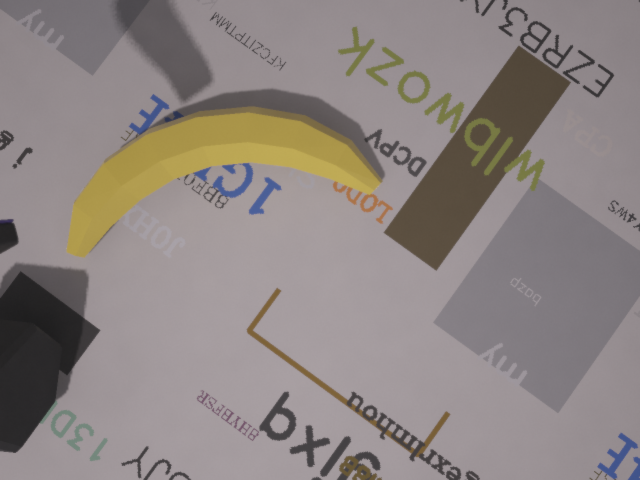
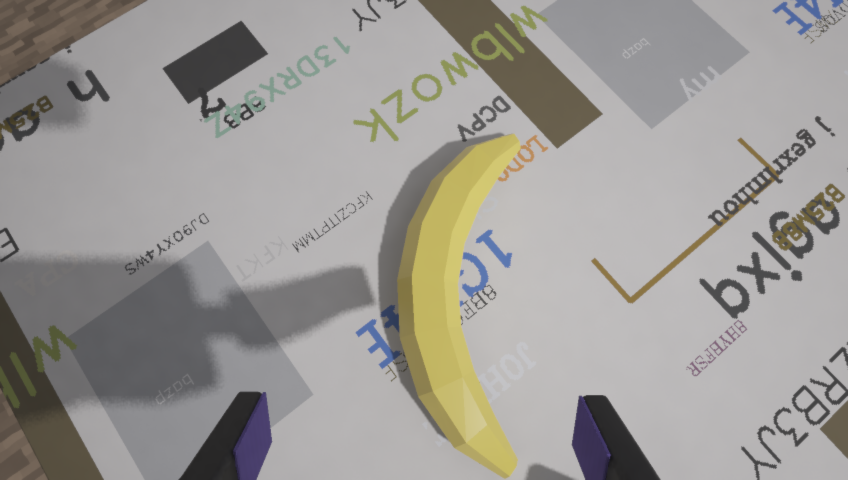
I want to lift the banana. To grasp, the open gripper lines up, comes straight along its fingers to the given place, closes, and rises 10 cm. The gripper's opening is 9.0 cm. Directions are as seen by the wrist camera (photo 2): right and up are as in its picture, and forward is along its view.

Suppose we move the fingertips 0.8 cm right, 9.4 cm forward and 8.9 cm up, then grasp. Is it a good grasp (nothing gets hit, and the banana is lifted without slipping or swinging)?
No.

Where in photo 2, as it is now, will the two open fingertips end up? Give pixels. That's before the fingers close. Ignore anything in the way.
(347, 166) and (529, 168)

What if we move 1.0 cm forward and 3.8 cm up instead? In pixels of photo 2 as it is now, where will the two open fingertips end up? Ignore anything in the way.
(280, 283) and (564, 286)

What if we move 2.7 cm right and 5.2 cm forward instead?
(378, 368) and (599, 370)
